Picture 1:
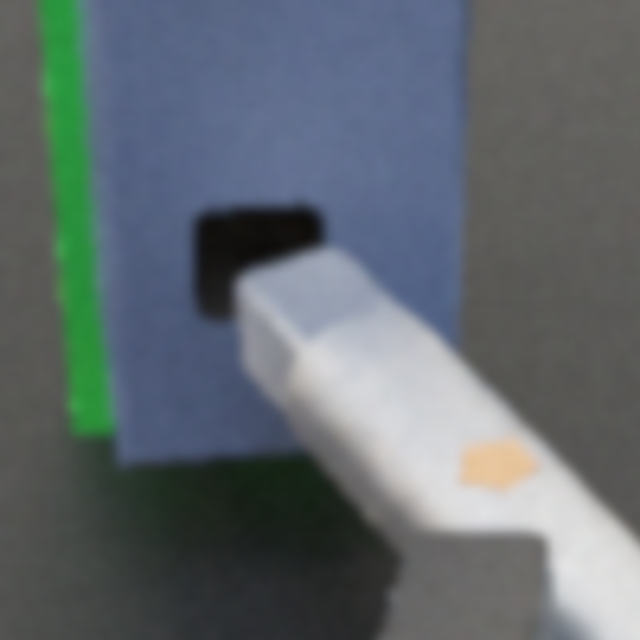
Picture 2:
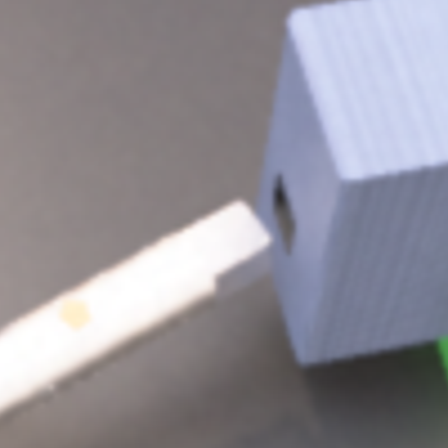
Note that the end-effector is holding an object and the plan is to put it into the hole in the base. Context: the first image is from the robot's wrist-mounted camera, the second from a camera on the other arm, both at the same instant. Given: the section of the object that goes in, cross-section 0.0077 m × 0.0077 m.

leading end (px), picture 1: (291, 308)
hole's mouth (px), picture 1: (259, 263)
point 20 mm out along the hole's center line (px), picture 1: (299, 429)
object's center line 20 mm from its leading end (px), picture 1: (443, 469)
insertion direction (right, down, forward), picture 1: [-0.27, -0.58, 0.77]
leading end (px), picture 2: (255, 236)
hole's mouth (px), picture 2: (283, 214)
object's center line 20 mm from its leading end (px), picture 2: (122, 310)
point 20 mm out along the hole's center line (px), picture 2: (130, 243)
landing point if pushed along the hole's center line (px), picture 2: (286, 230)
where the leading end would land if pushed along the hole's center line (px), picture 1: (284, 277)
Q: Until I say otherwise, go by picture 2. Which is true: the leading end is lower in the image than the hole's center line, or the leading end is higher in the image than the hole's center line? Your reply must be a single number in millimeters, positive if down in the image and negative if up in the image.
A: 2.0
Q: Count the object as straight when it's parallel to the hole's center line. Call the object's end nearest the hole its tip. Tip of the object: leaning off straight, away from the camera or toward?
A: Away
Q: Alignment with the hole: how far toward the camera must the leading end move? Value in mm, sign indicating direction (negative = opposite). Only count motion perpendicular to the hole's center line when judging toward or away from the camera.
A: 0.2
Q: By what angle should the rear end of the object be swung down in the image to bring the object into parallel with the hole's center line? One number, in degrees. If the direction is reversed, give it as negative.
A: -17
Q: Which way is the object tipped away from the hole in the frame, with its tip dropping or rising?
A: rising
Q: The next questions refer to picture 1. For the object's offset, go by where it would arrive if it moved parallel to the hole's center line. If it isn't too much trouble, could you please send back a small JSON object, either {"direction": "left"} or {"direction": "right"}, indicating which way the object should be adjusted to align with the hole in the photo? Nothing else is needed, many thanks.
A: {"direction": "left"}
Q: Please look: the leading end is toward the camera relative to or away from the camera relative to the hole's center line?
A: away
